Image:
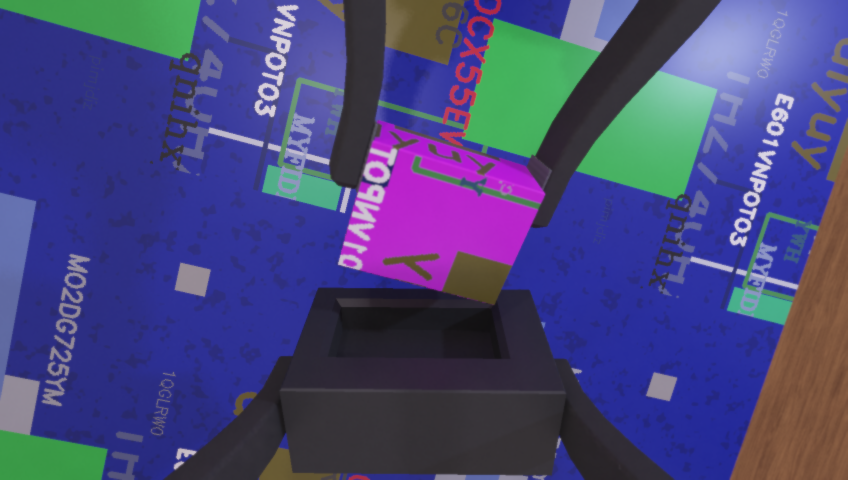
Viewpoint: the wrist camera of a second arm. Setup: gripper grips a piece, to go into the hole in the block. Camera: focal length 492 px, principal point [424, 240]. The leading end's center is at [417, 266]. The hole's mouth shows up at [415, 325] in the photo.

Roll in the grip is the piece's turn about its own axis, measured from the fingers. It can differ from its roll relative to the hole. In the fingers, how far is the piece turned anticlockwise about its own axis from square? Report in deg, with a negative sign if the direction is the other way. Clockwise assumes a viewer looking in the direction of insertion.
-11
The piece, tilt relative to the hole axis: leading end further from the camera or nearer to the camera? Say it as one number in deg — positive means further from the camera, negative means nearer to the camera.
0
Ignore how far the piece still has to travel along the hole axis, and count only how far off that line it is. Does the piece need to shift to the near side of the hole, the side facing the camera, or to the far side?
near
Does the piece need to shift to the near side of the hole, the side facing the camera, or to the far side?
near
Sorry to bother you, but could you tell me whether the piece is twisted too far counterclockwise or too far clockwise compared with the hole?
Counterclockwise
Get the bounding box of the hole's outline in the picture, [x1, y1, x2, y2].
[326, 301, 502, 354]
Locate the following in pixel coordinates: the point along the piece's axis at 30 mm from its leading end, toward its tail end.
[449, 177]
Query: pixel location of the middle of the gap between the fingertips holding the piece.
[440, 201]
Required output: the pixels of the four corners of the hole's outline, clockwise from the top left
[340, 301], [491, 303], [502, 354], [326, 352]
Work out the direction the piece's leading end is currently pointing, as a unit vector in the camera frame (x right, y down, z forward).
[-0.31, 0.86, 0.42]
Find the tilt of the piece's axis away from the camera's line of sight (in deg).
62 deg
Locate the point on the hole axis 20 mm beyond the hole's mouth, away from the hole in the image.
[415, 269]
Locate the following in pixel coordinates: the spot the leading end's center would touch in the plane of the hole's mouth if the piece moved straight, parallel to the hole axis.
[417, 309]
